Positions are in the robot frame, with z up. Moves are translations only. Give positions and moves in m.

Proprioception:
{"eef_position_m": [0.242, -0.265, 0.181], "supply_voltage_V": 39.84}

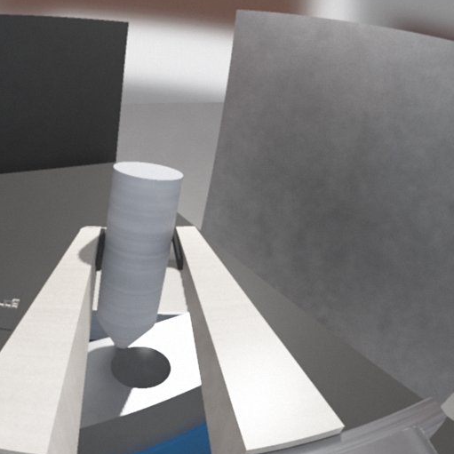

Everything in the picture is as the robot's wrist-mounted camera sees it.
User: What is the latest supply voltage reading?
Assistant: 39.84 V

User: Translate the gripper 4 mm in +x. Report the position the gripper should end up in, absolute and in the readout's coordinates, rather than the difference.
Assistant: [0.246, -0.265, 0.181]
